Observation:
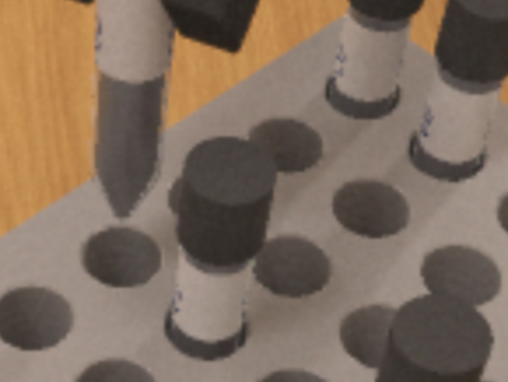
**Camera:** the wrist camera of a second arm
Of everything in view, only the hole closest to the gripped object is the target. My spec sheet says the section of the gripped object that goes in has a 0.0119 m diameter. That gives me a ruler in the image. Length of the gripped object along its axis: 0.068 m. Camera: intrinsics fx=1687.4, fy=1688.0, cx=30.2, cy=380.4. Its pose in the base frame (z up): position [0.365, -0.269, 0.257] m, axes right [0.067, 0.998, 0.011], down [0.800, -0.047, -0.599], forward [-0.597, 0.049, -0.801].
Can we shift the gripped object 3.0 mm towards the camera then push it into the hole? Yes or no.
No. That move goes the wrong way. Tilt the gripped object's upper end 4 deg towards the camera, pivoting on its tip. Shift the gripped object 3.0 mm away from the camera. Then push it straight in.
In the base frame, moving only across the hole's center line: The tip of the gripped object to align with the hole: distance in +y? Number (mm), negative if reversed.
1.1
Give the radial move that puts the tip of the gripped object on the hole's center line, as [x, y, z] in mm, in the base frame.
[-2.9, 1.1, 0.0]
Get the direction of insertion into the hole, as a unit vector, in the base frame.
[0.00, 0.00, -1.00]
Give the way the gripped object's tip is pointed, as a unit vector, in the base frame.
[0.07, -0.01, -1.00]
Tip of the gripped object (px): [121, 216]
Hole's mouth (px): [122, 255]
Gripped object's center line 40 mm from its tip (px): [135, 22]
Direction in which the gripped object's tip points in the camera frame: [-0.01, 0.65, 0.76]
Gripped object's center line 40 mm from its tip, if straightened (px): [136, 35]
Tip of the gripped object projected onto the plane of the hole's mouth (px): [117, 268]
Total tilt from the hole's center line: 4 deg
